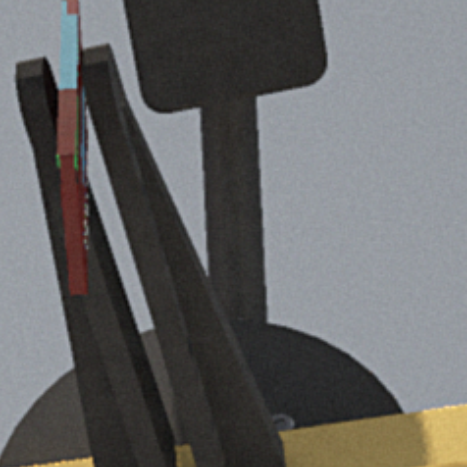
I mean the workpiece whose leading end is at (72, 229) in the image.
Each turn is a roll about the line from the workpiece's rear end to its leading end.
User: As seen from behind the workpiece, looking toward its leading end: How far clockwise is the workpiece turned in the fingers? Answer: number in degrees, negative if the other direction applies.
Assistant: -10
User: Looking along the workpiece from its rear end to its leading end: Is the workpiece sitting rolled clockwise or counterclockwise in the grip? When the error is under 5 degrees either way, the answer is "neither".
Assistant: counterclockwise
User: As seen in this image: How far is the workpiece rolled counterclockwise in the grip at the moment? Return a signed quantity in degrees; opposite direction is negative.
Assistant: -10
